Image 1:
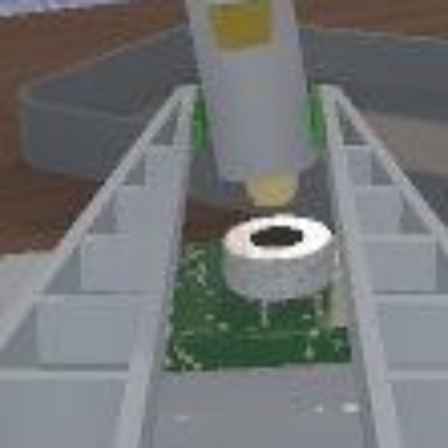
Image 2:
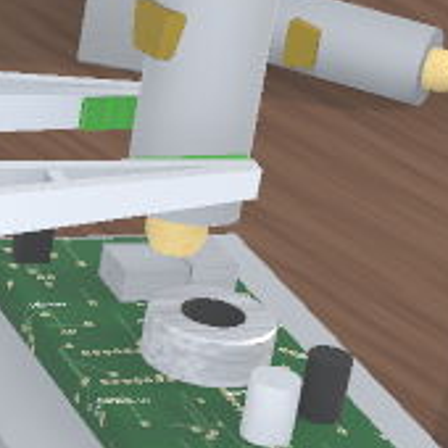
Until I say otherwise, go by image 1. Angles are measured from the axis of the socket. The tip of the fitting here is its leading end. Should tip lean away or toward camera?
away

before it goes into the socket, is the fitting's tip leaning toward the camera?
yes

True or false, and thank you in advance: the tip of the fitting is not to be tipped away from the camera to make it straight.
False

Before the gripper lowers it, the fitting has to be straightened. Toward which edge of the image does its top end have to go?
Right

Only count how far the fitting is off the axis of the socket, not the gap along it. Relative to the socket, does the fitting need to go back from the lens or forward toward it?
Back from the lens, 7.7 mm.

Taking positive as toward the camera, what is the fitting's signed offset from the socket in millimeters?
+7.7 mm
